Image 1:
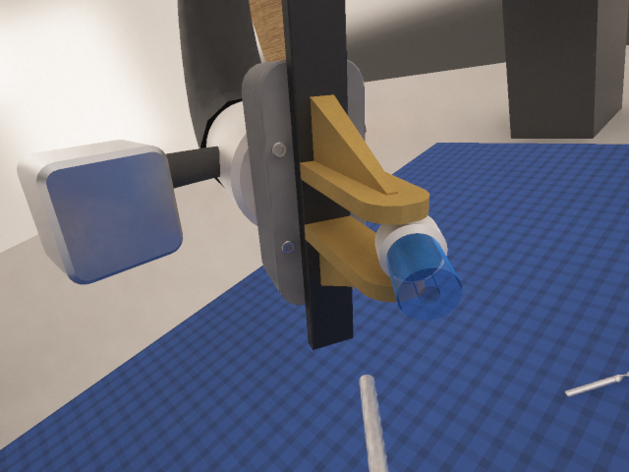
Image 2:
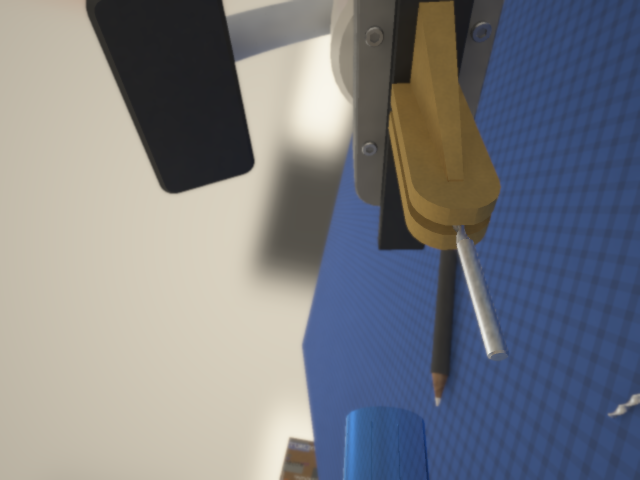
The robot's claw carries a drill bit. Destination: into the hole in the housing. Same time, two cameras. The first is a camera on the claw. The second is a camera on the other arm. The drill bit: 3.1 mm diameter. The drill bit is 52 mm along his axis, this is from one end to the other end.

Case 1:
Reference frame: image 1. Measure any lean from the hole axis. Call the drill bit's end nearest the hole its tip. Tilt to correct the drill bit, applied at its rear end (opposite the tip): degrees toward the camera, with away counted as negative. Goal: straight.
-4°

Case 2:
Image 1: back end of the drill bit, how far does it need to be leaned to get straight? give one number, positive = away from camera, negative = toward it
+4°

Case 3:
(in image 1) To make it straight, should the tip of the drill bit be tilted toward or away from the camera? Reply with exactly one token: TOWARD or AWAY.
TOWARD

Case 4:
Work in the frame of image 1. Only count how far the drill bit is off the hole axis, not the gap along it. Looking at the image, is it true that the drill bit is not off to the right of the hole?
Yes

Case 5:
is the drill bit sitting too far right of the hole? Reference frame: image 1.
no

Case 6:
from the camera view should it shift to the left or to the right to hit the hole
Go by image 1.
to the right

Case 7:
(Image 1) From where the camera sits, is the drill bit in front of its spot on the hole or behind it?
behind

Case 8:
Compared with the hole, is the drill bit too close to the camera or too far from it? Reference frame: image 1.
Too far

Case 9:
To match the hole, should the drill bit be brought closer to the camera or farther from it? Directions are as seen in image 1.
Closer
